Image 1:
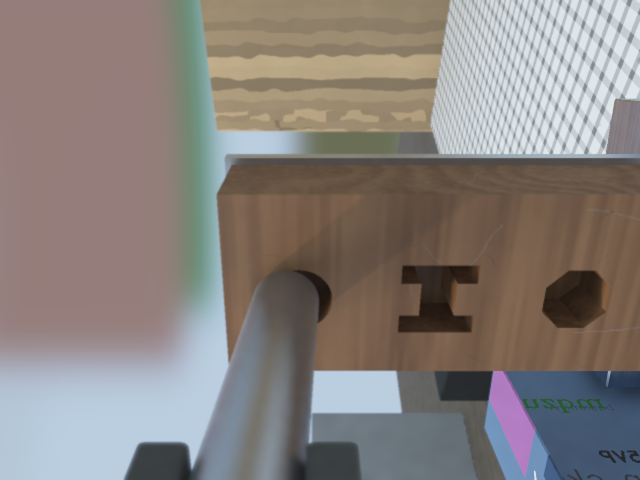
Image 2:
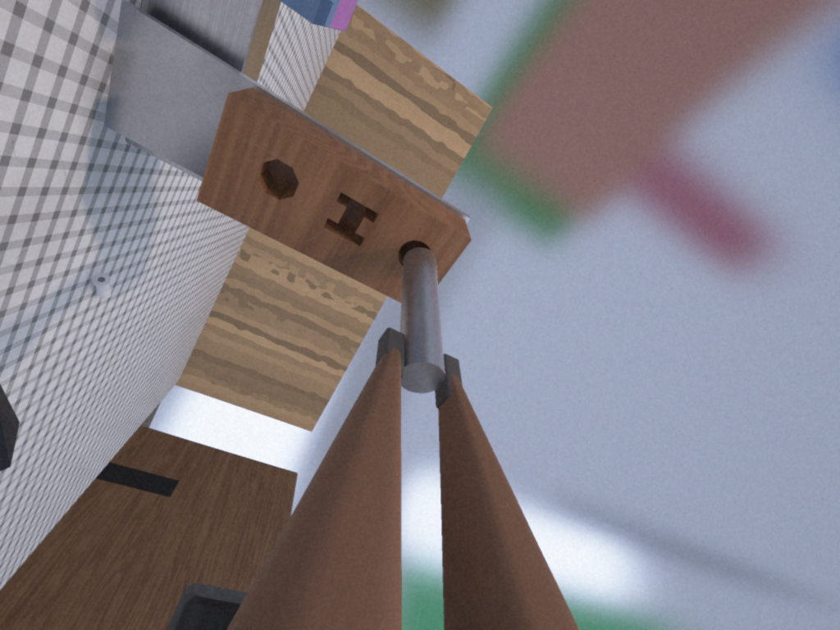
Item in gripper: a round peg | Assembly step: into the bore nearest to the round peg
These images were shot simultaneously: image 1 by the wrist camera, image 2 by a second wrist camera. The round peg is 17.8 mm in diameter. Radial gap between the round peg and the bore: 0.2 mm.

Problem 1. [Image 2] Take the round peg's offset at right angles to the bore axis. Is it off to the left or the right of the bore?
right

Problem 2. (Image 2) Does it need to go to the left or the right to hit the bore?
left

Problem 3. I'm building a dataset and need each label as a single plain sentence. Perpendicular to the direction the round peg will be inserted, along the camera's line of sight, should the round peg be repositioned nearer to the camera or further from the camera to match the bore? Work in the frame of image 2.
It should be repositioned nearer to the camera.

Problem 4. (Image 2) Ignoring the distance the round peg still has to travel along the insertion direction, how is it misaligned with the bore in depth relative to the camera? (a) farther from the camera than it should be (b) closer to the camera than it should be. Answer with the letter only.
a

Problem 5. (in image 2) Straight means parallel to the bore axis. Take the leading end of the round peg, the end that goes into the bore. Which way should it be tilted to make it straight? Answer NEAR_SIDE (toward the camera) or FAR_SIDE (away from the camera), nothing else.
FAR_SIDE
